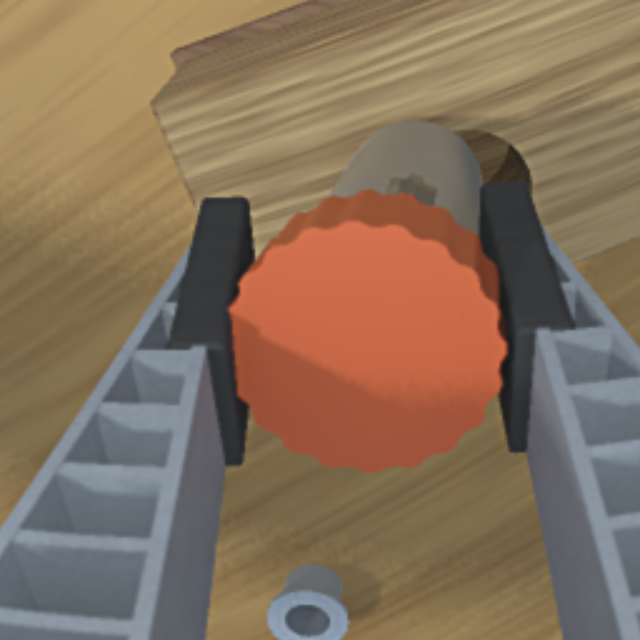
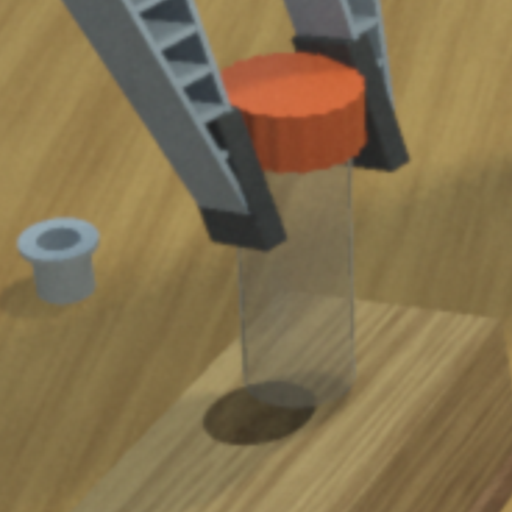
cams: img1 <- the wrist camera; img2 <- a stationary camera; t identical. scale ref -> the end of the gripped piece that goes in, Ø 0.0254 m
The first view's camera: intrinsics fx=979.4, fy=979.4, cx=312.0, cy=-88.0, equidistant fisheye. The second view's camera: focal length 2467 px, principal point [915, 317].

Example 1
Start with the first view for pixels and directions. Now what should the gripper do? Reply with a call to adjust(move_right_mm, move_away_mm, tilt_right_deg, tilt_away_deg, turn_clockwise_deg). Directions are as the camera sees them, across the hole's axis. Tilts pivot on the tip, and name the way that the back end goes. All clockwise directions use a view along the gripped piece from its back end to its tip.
adjust(9.2, 5.4, 5, 7, 0)
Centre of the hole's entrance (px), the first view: [465, 194]
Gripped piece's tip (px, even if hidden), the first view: [414, 185]
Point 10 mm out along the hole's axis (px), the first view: [470, 213]
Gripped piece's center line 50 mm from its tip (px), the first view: [387, 276]
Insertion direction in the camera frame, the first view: [0.06, -0.08, 1.00]
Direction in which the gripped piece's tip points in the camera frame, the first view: [0.18, 0.02, 0.98]
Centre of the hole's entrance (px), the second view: [259, 412]
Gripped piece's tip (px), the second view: [299, 380]
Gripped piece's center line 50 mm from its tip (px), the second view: [293, 191]
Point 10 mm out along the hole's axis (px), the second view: [251, 377]
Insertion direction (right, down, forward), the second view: [0.05, 0.84, 0.54]
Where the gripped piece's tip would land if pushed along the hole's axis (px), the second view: [303, 397]
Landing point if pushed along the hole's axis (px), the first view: [413, 177]
